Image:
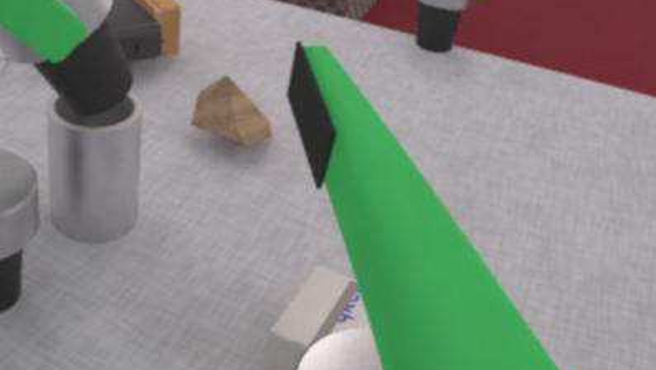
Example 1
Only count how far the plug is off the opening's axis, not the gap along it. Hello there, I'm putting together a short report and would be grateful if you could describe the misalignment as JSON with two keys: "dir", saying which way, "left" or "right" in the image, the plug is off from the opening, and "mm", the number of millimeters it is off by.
{"dir": "right", "mm": 2}
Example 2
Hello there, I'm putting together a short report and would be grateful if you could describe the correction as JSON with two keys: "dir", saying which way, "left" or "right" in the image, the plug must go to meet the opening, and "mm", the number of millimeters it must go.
{"dir": "left", "mm": 2}
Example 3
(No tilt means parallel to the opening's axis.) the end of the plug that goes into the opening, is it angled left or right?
right
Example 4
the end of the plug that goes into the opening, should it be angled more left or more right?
left
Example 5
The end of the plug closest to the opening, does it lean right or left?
It leans right.
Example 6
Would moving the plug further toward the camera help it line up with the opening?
No
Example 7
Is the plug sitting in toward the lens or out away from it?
in
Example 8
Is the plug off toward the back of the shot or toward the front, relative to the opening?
Toward the front
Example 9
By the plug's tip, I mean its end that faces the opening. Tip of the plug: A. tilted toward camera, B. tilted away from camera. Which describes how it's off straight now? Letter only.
B
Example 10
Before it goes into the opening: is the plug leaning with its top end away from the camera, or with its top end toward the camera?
toward
